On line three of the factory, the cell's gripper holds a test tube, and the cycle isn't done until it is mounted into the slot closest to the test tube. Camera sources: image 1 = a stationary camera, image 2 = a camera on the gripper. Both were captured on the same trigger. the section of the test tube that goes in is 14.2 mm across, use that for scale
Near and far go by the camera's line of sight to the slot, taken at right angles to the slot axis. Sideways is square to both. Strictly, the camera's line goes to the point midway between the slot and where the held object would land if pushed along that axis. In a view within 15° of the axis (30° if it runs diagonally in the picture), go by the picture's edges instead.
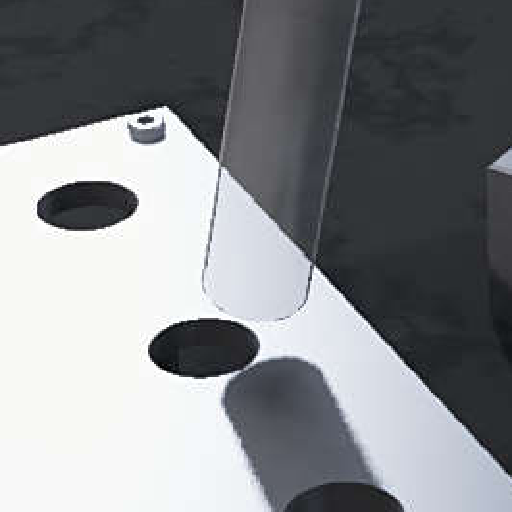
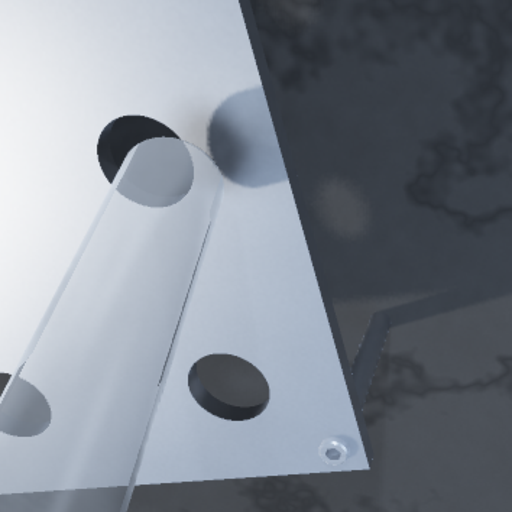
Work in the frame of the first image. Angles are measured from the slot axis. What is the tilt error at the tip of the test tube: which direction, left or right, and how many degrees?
Left, 10°

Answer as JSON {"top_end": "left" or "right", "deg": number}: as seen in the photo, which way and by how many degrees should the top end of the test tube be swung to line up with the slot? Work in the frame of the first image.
{"top_end": "left", "deg": 10}

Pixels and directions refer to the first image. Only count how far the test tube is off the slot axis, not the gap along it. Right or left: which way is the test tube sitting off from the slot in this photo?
right

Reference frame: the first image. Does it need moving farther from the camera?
No.

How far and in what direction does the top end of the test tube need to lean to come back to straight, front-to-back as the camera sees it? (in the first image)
4° away from the camera

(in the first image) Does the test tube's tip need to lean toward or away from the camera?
It needs to lean toward the camera.
